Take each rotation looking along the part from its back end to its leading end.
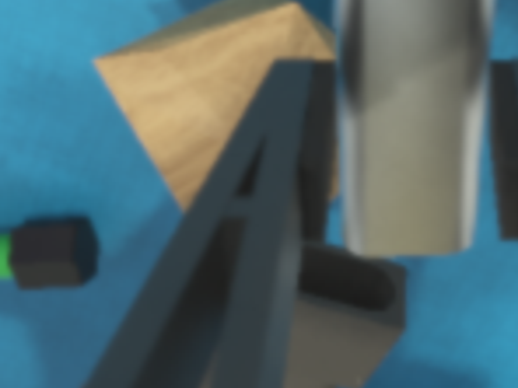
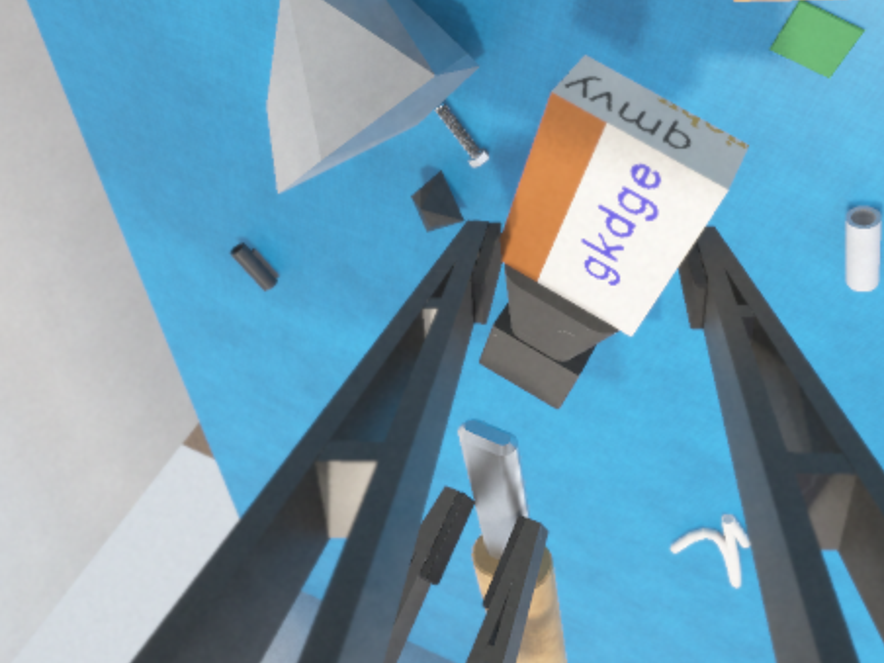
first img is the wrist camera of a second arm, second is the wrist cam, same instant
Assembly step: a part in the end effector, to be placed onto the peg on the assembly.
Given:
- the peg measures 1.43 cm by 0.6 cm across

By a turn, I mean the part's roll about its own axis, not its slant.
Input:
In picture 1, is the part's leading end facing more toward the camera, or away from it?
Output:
toward
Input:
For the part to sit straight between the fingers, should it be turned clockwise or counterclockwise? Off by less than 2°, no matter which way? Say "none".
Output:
counterclockwise
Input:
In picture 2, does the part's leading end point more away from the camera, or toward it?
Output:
away
